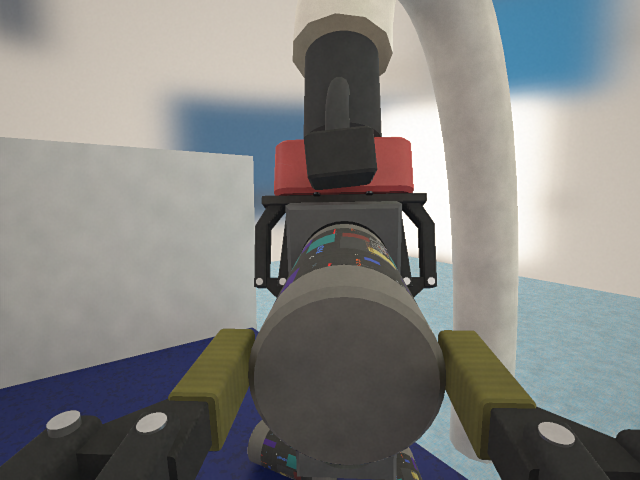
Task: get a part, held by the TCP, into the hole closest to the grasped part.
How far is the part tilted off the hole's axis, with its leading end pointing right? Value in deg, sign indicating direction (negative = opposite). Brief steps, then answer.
Leading end at [344, 268]
50 mm back along its center line: [344, 302]
If it were straight, that would be at [344, 302]
The difference has a component of 0.2 px left
At about 2.53 px/mm, that's 0.2 / 2.53 = 0.1 mm
Its tail end leans asin(0.1 / 50) = 0° that way
Answer: 0

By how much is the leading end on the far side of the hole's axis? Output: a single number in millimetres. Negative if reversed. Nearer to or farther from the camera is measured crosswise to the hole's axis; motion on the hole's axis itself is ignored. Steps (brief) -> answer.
Leading end at [344, 268], hole at [344, 265]
Gap along the axis ≈ 5.5 mm
Pushed straight in, it lands at [344, 265]
Its miss has a component of 0.0 px farther from the camera
Scale that way ≈ 1.75 px/mm
Offset = 0.0 / 1.75 = 0.0 mm
Answer: 0.0
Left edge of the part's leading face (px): [303, 268]
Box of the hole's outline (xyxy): [299, 221, 389, 307]
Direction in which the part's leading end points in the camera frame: [0.07, -0.19, 0.98]
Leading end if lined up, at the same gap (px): [344, 268]
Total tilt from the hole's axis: 0°
